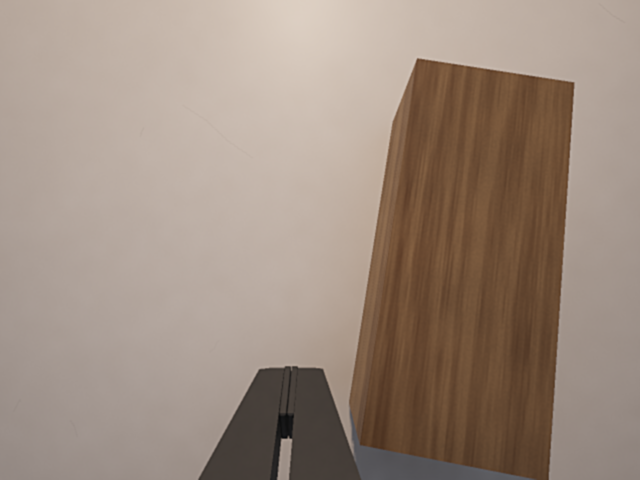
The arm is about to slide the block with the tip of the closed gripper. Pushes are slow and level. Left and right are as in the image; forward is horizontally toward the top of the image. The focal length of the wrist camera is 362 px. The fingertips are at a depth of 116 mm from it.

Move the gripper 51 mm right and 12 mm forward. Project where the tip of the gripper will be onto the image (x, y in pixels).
(449, 337)

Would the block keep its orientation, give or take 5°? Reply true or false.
false
